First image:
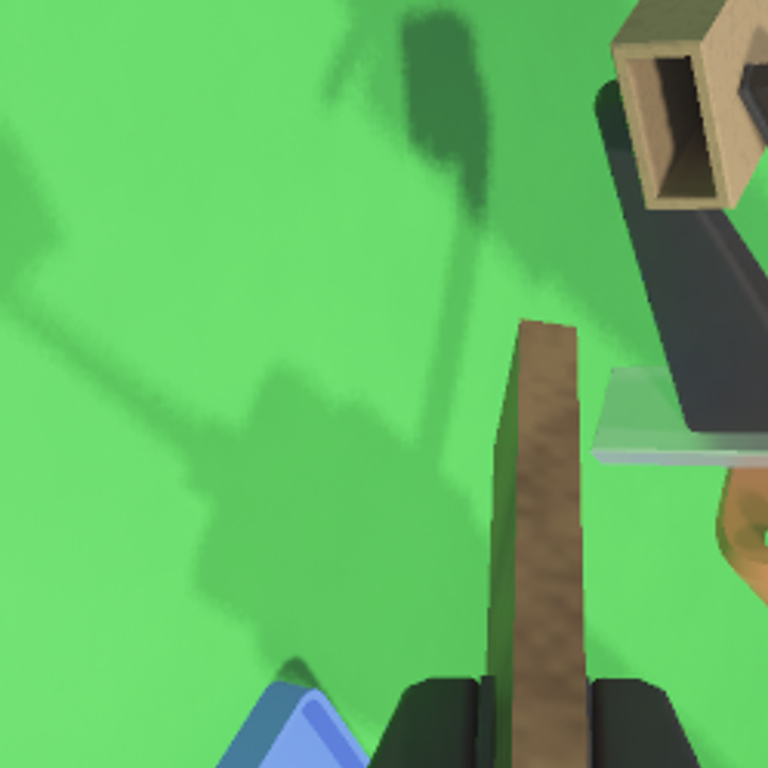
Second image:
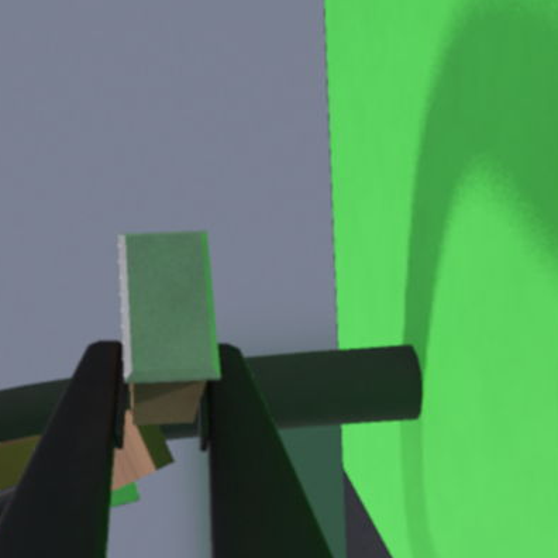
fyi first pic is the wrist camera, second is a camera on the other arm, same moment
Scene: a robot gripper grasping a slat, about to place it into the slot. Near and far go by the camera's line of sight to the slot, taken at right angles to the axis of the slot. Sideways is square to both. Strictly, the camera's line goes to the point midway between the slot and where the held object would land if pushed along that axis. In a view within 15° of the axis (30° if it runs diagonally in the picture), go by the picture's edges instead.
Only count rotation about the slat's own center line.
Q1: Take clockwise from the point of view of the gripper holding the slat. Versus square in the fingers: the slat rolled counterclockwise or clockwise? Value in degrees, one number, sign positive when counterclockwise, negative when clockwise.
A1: -9.9
